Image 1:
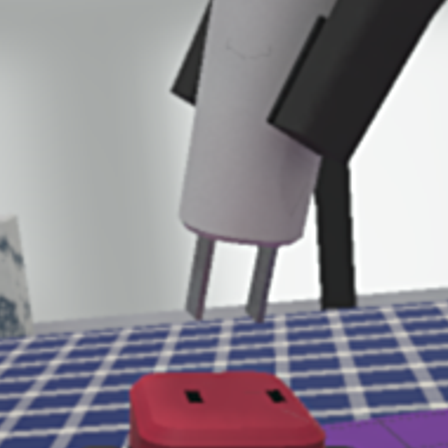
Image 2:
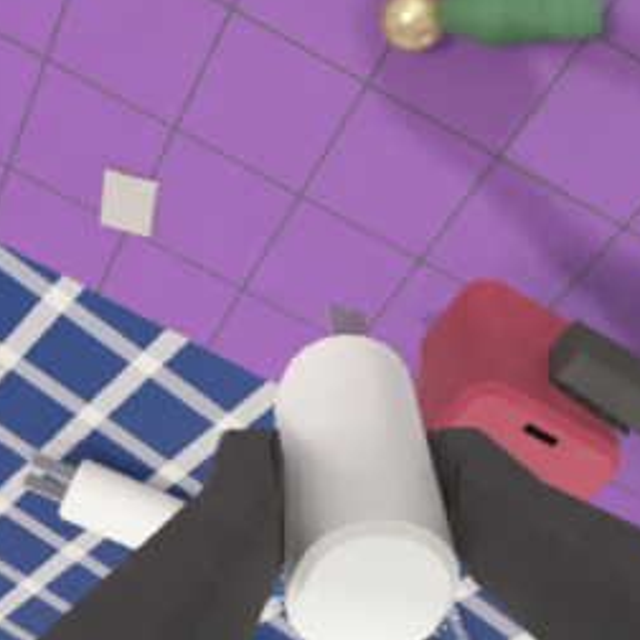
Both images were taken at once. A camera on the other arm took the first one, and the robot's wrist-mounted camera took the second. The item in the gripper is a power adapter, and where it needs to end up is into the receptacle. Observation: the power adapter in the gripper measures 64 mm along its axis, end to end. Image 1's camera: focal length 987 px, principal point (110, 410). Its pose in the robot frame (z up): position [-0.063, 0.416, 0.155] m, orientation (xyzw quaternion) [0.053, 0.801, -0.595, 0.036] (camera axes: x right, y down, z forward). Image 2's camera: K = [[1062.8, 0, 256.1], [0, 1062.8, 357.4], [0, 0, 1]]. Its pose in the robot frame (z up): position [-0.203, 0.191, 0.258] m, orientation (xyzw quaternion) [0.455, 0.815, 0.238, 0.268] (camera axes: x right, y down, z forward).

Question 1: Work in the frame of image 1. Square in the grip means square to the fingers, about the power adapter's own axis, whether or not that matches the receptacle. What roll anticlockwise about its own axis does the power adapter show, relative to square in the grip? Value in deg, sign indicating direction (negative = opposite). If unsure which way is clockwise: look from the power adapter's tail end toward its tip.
-16
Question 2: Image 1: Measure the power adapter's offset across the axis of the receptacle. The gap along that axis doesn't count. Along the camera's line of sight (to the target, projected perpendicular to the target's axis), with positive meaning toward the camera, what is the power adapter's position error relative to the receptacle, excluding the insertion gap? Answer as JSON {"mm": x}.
{"mm": -43.3}
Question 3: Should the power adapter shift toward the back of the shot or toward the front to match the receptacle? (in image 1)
Toward the front
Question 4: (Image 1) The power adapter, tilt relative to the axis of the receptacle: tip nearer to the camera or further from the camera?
further
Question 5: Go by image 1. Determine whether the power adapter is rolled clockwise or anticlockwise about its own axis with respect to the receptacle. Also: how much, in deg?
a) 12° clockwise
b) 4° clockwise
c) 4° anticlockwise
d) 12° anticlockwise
d
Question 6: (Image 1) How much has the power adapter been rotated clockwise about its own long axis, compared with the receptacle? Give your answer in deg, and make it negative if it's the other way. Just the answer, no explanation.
-12
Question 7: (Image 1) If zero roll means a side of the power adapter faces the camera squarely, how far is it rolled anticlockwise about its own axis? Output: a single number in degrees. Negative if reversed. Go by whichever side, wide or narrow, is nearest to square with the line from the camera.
24
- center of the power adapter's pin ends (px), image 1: (223, 317)
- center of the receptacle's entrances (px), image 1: (234, 396)
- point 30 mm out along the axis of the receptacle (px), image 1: (243, 197)
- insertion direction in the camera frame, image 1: [0.00, 0.96, 0.29]
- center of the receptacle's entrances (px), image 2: (519, 457)
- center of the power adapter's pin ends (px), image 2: (333, 341)
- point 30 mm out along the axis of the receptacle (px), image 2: (528, 571)
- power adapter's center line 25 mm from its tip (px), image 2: (346, 422)
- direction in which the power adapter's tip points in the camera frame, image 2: [-0.02, -0.52, 0.85]
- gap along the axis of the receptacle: 3.4 mm
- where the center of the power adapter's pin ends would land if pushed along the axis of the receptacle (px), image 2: (335, 331)
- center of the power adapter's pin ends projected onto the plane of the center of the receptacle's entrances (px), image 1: (223, 334)
